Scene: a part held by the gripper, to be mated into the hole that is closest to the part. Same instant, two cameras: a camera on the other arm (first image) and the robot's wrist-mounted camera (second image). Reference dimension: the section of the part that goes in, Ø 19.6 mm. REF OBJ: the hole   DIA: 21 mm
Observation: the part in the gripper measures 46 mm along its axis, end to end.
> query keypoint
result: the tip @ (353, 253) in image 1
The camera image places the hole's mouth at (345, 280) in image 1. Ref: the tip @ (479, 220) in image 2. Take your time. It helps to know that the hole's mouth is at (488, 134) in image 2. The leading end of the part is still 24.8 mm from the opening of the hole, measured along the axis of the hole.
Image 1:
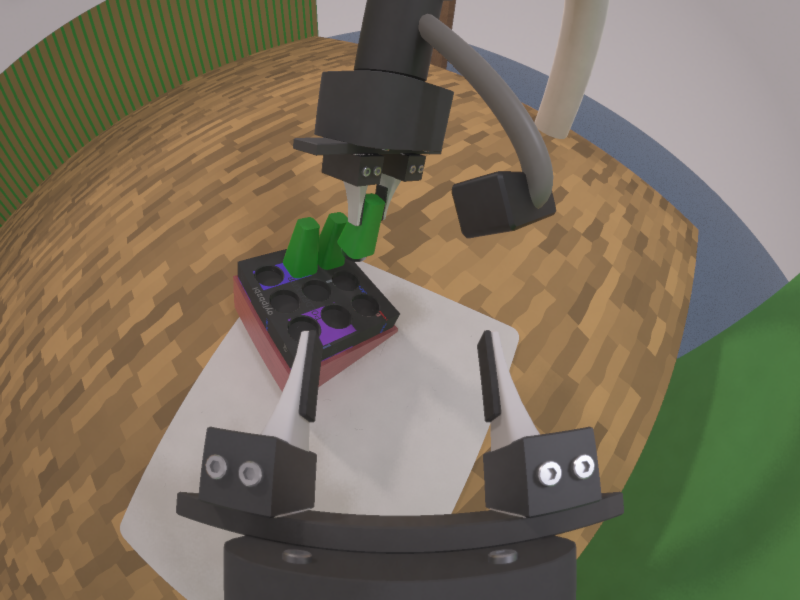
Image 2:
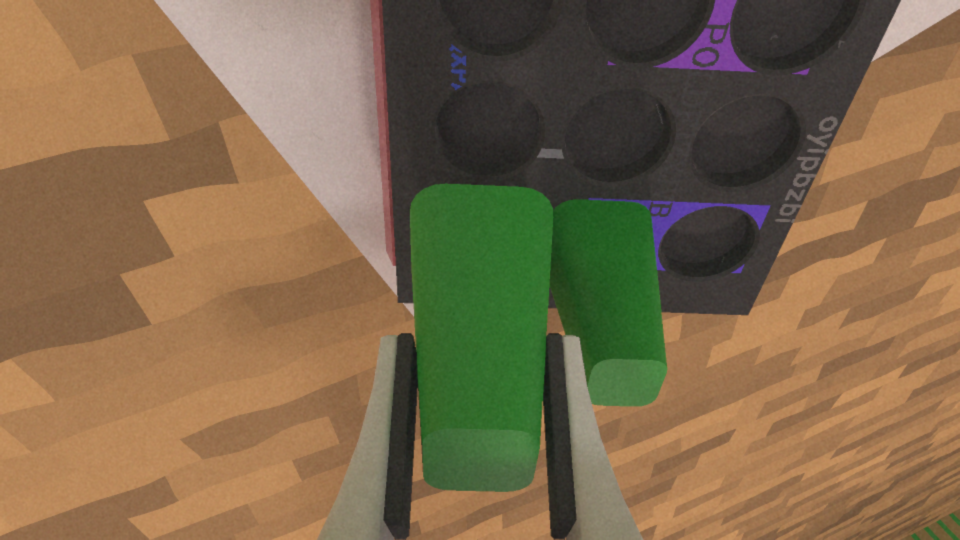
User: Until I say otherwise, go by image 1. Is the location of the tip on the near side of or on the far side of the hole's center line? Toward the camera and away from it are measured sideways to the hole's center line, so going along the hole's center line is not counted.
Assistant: Far side
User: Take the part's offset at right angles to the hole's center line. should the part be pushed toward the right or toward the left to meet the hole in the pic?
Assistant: toward the right
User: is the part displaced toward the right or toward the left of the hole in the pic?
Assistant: toward the left
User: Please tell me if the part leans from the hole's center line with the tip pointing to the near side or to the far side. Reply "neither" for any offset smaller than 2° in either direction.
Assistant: neither
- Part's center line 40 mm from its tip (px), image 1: (370, 206)
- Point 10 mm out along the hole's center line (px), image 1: (348, 270)
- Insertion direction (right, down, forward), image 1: [-0.35, 0.66, 0.67]
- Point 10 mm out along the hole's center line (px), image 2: (488, 162)
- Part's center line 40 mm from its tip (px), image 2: (479, 420)
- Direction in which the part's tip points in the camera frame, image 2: [0.00, -0.67, 0.74]
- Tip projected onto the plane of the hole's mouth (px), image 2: (479, 143)
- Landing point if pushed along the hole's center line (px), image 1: (345, 277)
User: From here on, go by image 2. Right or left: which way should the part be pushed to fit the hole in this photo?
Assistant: It should be pushed to the right.
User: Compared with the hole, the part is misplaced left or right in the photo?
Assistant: Left
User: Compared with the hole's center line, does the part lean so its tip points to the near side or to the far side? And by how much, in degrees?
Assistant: 0.0°
